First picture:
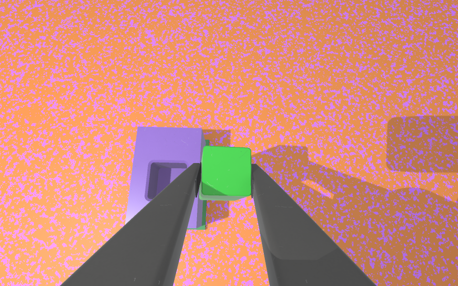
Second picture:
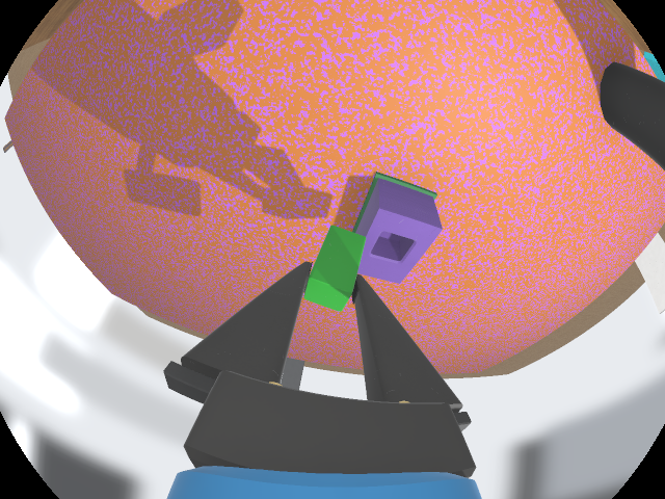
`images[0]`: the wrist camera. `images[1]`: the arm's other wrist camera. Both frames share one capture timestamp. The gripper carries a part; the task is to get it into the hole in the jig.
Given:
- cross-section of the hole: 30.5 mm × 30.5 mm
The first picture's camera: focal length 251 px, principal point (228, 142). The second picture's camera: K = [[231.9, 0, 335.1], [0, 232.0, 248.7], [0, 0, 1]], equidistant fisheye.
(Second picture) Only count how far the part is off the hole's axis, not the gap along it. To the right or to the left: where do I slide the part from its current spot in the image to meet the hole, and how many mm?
To the right, 40 mm
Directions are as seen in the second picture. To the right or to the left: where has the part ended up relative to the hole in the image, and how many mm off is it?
To the left, 40 mm
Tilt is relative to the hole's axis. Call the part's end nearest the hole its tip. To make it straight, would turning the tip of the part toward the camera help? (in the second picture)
Yes
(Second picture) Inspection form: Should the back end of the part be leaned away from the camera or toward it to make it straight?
The back end should be leaned 2° away from the camera.
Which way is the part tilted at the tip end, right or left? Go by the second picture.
Right
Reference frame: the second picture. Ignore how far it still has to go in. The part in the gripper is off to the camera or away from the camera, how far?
To the camera, 14 mm.
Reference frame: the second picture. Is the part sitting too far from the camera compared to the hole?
No
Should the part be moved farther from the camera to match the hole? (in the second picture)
Yes
